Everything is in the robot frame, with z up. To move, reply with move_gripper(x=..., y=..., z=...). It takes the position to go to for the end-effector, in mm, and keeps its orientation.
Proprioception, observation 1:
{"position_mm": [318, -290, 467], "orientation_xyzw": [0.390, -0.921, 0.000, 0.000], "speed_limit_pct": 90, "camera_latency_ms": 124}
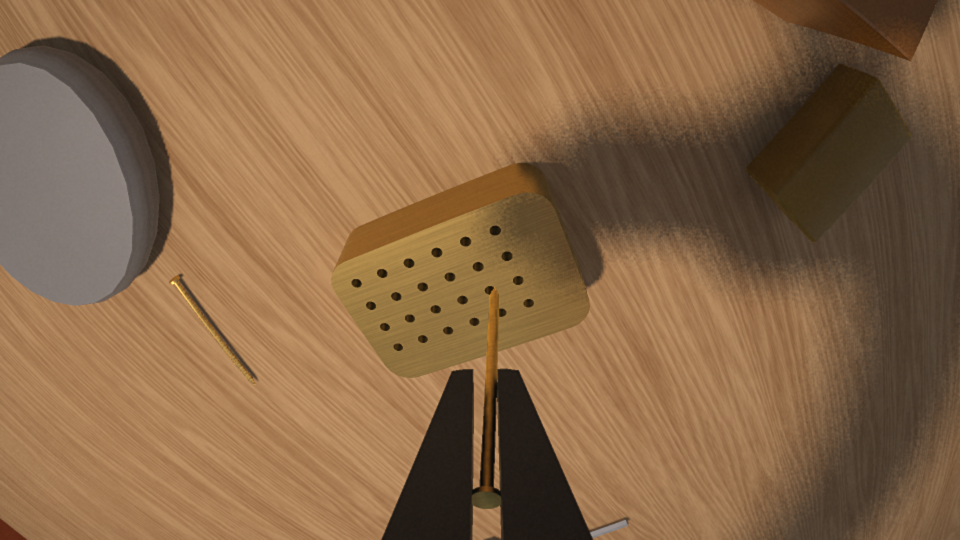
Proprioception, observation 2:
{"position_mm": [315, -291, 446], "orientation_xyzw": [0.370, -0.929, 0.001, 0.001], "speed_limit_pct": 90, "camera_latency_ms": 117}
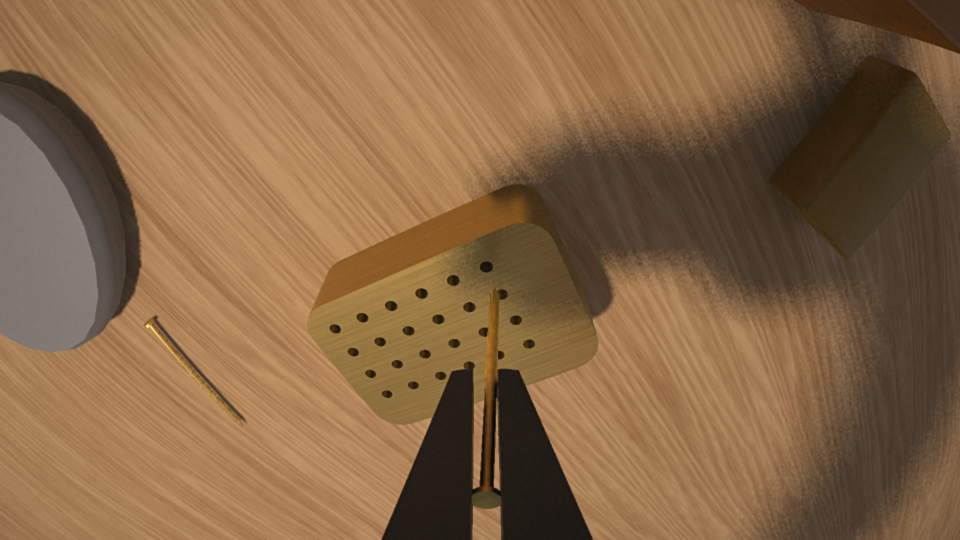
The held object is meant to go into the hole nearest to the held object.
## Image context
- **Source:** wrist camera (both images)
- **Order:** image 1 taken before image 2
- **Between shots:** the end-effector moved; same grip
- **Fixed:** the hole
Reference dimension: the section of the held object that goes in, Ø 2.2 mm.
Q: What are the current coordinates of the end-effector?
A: [315, -291, 446]
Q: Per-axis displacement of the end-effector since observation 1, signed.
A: [-3, -1, -21]
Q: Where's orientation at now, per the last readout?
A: [0.370, -0.929, 0.001, 0.001]
